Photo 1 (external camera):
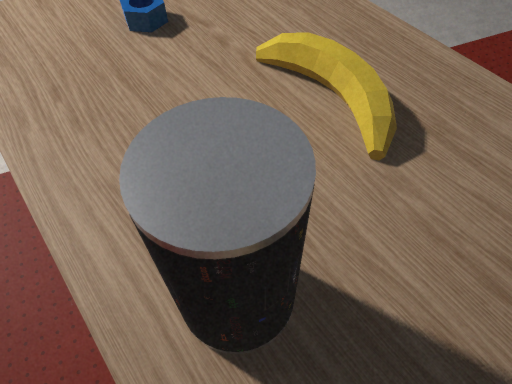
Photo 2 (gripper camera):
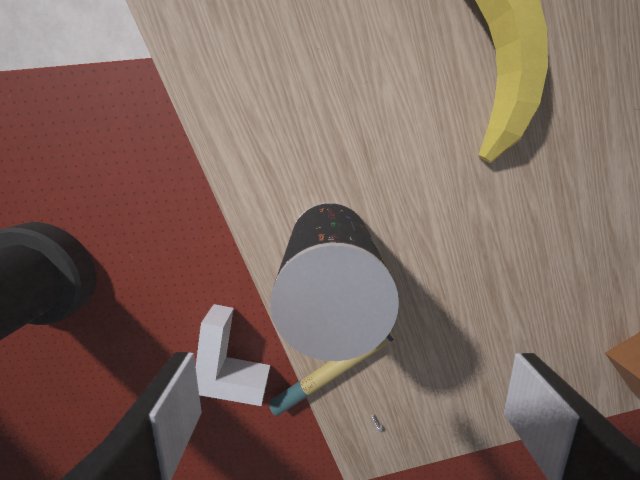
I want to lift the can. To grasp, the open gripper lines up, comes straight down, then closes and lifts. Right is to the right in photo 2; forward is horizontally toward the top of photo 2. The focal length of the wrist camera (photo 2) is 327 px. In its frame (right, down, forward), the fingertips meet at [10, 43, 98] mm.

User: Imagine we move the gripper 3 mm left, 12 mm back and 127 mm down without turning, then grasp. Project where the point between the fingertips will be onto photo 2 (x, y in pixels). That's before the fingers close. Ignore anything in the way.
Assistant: [331, 267]

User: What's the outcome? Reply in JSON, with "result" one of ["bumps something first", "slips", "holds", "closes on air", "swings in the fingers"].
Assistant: {"result": "holds"}

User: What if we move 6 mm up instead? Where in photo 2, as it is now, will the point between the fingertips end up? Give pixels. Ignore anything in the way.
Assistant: [354, 398]
